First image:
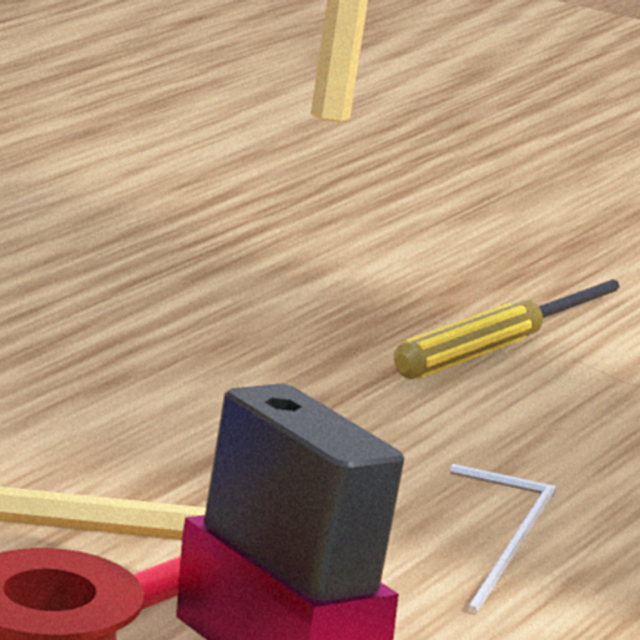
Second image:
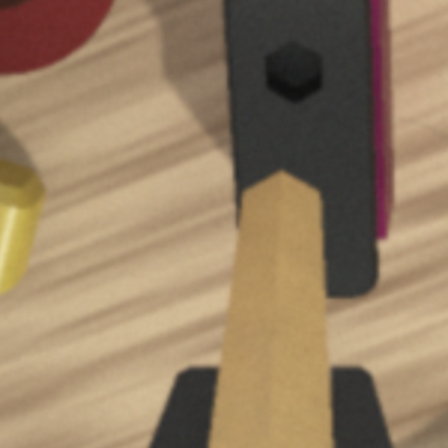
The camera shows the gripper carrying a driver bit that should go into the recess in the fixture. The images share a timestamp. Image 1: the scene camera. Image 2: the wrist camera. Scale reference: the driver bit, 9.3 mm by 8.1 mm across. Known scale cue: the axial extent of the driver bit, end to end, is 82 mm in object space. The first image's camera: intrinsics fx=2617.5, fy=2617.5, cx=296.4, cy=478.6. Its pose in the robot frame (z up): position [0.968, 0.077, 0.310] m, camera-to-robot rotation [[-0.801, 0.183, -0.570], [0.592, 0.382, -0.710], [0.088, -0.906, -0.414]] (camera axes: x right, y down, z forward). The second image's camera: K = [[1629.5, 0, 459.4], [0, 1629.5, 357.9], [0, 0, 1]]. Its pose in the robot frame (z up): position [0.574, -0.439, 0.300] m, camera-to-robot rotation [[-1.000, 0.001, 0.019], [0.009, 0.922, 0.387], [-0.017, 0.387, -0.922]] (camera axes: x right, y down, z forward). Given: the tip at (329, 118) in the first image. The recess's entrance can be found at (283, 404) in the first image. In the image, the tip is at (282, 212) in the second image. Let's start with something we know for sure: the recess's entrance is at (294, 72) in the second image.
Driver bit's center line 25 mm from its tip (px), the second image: (279, 279)
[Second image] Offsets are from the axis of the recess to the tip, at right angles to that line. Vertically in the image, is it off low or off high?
High
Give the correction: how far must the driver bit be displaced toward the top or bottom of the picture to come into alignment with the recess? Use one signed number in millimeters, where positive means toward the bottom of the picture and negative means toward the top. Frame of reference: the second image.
+1.1 mm
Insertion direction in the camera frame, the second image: [-0.08, -0.39, 0.92]
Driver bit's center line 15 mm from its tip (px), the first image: (339, 54)
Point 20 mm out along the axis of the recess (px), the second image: (291, 105)
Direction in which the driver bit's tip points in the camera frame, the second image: [-0.09, -0.33, 0.94]
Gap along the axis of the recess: 71.8 mm
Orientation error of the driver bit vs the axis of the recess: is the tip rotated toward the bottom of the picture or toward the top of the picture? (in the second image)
Down
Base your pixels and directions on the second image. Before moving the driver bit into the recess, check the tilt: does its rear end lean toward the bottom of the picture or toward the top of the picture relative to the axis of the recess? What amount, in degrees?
Up, 3°
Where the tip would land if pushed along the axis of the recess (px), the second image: (294, 65)
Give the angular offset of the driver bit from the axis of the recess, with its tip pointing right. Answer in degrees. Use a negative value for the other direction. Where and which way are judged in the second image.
-1
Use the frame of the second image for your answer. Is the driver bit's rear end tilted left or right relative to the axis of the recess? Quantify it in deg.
Right, 1°
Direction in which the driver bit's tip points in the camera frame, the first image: [-0.14, 0.94, 0.31]
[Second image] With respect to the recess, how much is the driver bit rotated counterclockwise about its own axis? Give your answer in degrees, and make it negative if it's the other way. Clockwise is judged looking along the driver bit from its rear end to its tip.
-2
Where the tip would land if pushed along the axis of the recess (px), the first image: (280, 402)
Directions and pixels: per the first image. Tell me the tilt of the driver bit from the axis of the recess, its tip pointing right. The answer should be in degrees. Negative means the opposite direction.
1
